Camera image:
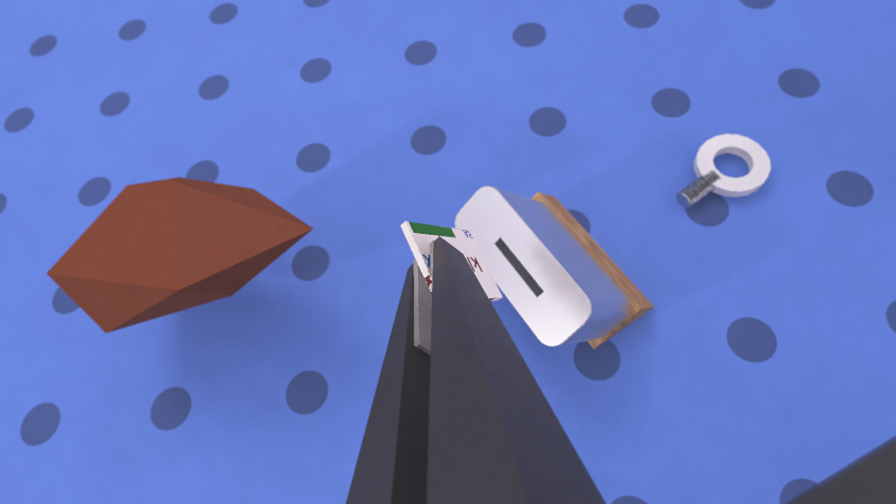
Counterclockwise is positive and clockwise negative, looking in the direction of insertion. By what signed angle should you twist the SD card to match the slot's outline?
+11.9°

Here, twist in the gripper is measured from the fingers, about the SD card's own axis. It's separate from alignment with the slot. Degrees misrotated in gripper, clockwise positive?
+11.7°
